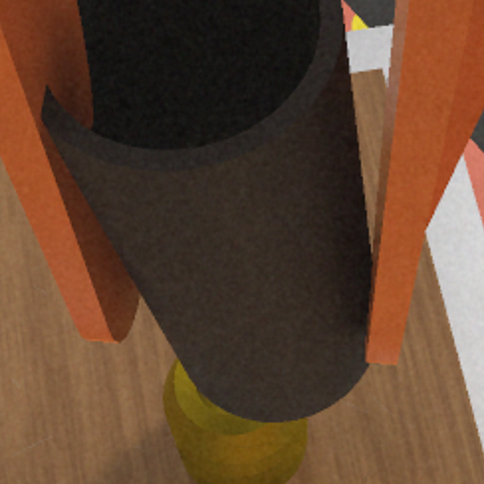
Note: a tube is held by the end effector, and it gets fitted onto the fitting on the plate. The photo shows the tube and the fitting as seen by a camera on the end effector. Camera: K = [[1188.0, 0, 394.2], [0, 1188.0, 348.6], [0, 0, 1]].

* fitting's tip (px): (232, 379)
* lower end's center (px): (278, 326)
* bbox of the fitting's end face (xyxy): [174, 326, 290, 435]
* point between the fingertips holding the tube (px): (256, 285)
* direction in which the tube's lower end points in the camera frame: [0.03, 0.36, 0.93]
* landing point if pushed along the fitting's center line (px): (282, 386)

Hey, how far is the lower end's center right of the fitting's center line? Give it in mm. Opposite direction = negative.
4.8

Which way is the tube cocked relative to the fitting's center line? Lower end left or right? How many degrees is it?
right, 5.6°

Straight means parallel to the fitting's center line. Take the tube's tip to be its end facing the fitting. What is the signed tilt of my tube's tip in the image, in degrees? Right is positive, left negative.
5.6°

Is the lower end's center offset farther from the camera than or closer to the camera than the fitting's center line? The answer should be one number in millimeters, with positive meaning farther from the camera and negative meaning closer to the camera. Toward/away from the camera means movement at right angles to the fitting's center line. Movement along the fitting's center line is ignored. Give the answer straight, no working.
-1.4
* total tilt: 5.6°
